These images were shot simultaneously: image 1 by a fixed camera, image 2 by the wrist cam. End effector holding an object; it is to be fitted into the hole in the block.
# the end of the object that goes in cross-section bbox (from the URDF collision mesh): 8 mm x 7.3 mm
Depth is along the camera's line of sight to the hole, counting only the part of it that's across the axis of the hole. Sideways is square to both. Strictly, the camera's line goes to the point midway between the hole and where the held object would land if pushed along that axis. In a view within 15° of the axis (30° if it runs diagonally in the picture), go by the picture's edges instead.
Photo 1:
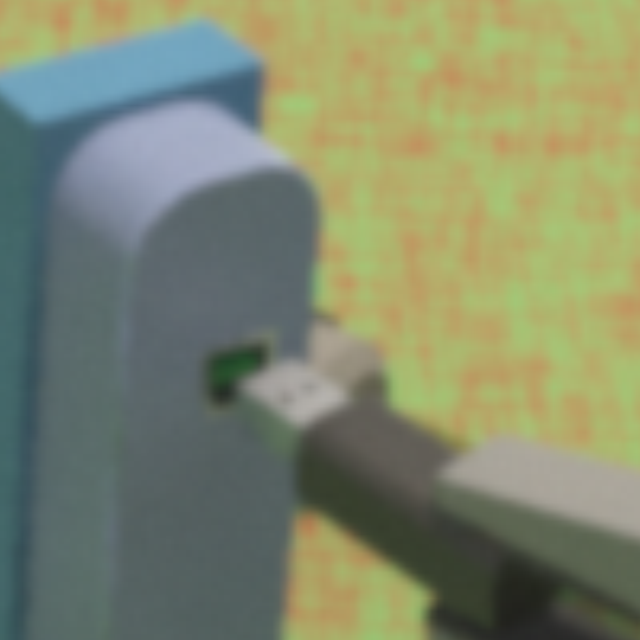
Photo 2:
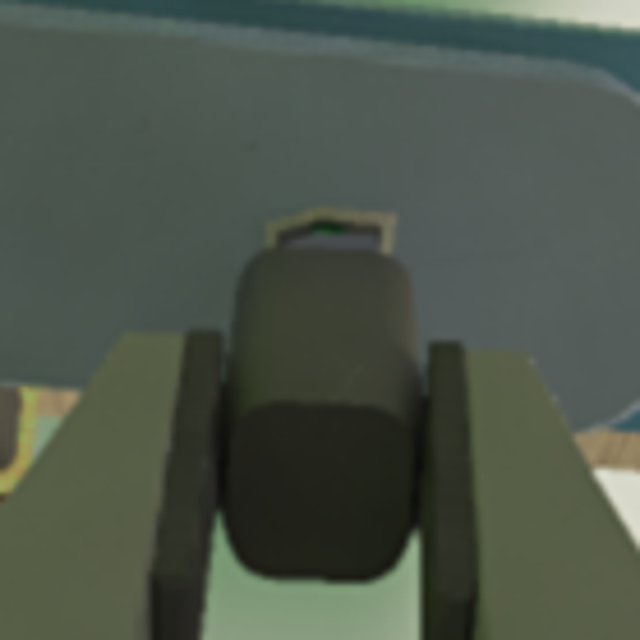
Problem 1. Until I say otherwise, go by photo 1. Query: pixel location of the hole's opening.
(237, 375)
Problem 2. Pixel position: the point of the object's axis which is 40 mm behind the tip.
(511, 568)
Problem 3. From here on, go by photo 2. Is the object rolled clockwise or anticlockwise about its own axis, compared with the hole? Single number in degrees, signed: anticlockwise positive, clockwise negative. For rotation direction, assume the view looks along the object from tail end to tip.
3.1
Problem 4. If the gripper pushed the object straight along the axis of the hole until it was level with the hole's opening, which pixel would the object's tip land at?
(324, 277)
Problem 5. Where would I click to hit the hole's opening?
(325, 277)
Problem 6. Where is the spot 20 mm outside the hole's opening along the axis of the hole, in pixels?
(326, 327)
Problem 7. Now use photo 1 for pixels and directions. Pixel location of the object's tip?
(263, 397)
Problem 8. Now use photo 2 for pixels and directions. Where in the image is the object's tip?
(325, 288)
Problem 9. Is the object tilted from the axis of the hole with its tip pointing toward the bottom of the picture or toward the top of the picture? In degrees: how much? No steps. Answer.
Up, 5.5°
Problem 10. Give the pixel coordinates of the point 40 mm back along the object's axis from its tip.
(320, 477)
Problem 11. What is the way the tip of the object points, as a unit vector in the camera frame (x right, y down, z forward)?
[-0.01, -0.40, 0.91]
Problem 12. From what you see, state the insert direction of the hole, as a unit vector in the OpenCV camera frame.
[-0.02, -0.31, 0.95]
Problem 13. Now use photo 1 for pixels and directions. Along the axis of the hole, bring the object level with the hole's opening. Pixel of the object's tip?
(237, 375)
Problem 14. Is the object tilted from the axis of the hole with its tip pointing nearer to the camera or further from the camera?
Nearer
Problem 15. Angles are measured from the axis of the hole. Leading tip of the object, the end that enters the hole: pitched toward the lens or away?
Toward the lens
